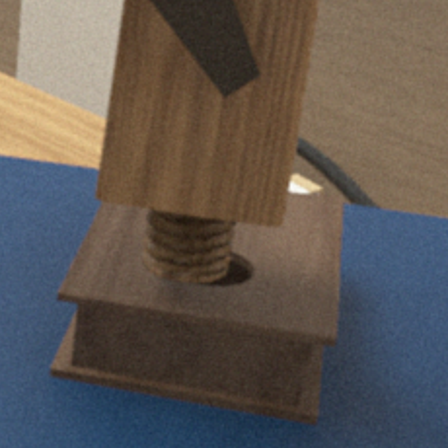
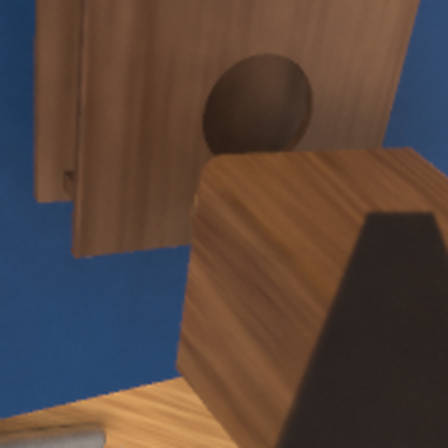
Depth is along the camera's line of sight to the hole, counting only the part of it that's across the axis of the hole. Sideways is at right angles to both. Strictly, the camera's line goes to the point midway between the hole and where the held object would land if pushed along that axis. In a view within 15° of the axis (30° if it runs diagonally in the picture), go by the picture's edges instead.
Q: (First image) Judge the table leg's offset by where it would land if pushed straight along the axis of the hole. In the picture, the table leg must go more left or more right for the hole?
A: More right

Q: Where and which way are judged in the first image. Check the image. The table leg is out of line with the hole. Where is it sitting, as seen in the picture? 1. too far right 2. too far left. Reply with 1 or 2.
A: 2

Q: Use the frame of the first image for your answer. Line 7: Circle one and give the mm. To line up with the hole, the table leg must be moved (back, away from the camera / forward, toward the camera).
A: Back, away from the camera, 10.9 mm
